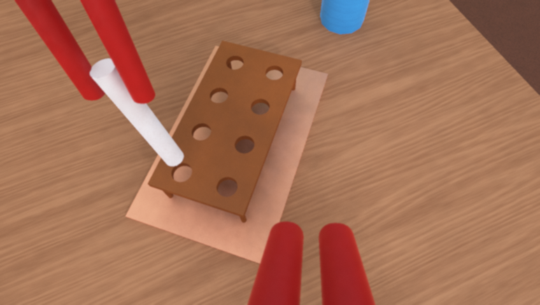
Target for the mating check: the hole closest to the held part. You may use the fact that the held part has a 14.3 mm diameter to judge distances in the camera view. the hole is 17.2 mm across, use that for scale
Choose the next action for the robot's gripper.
Tilt the held part's rear end 9° right and 7° toward the bottom of the picture, pivoting on its tip. Shift the held part 3.1 mm left and 1.4 mm toward the top of the picture. Then slide it straight in.
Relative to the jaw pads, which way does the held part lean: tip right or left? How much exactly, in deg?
9° right
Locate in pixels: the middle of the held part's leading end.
[175, 158]
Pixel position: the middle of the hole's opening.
[181, 172]
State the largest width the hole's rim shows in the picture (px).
21
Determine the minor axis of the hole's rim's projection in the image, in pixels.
18
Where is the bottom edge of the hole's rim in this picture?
[180, 181]
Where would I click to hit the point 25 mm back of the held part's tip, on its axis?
[160, 140]
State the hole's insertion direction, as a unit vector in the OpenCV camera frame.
[0.02, 0.43, 0.90]
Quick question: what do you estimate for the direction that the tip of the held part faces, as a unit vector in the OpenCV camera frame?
[0.17, 0.53, 0.83]
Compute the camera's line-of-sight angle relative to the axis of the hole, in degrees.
27
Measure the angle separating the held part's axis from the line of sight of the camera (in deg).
40
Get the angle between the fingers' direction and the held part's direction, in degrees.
9
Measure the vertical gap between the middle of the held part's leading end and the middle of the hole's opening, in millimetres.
30.8
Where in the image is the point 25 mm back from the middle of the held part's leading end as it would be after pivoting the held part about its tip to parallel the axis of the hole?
[165, 143]
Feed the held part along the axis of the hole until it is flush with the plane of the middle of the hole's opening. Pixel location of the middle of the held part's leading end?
[185, 173]
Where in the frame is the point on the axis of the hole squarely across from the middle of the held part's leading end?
[171, 156]
